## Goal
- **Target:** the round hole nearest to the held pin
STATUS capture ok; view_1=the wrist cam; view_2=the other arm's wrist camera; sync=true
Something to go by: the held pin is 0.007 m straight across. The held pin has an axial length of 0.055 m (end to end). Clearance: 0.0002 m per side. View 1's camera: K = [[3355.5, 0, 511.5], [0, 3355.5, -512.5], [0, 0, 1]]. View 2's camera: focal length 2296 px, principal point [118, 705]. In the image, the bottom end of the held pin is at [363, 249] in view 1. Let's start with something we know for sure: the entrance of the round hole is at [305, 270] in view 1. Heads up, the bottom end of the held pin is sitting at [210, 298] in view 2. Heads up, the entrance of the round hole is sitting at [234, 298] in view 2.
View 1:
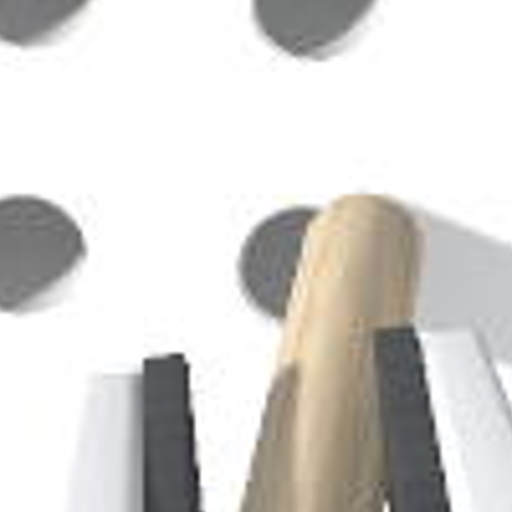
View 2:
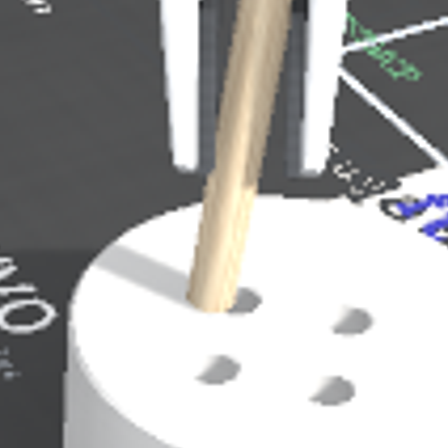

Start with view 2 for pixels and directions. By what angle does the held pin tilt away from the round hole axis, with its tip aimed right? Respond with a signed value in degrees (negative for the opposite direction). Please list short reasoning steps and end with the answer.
Tip at [210, 298]
30 mm back along its center line: [243, 123]
If it were straight, that would be at [227, 119]
The difference has a component of 16.6 px right
At about 7.31 px/mm, that's 16.6 / 7.31 = 2.3 mm
Its back end leans asin(2.3 / 30) = 4° that way, so its tip points left
So: -4
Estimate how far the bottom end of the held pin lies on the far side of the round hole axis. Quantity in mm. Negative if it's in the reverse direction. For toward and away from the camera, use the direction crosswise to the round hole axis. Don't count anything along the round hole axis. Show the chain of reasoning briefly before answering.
View 2: tip at [210, 298], round hole at [234, 298]
View 1: tip at [363, 249], round hole at [305, 270]
Let g be the gap along the axis, d the offset away from view 2's camera, and s the offset to the right in view 2
s ≈ -3.5 mm
In view 2 it looks -0.4 mm out along the axis: 0.81 g + 0.59 d = -0.4
In view 1 it looks -1.3 mm out along the axis: 0.41 g + 0.91 d + 0.12 s = -1.3
Solving: g = 0.3 mm, d = -1.1 mm
So: -1.1
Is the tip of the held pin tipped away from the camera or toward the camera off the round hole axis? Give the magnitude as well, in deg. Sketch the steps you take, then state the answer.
If it were straight, the held pin would be seen about 54° from end-on
It's seen about 53° from end-on
Its back end leans 54 - 53 = 1° toward the camera, so its tip points away from the camera
So: 1 degree away
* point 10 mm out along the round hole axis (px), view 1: [302, 343]
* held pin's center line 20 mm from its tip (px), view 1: [333, 401]
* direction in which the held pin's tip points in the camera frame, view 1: [0.04, -0.18, 0.98]
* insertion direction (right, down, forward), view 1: [-0.04, -0.19, 0.98]
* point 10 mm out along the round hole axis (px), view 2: [240, 241]
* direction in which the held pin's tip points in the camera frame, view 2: [-0.12, 0.67, 0.73]
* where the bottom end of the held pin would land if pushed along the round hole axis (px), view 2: [209, 300]
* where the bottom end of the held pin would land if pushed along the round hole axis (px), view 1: [363, 246]
